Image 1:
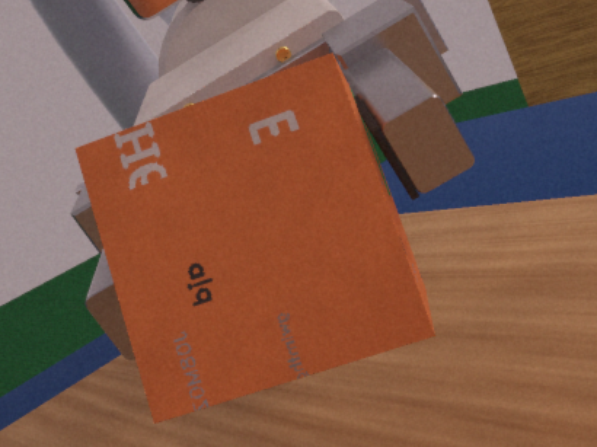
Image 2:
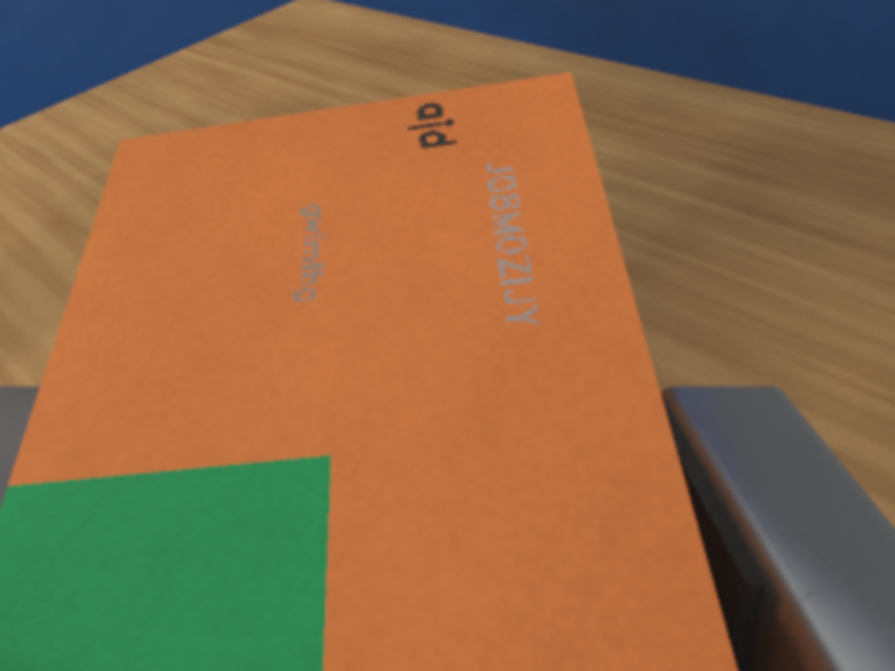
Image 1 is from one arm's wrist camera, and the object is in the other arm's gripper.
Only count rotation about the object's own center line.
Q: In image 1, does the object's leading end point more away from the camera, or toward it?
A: Toward
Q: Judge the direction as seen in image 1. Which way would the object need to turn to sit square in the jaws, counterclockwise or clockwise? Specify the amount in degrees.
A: Counterclockwise, 11°
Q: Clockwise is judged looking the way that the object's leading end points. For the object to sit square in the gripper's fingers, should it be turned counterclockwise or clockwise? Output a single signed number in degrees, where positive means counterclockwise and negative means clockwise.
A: -11
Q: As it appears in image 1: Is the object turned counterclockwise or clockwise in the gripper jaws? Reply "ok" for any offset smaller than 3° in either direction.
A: Clockwise
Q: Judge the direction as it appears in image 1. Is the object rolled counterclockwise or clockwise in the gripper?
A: Clockwise
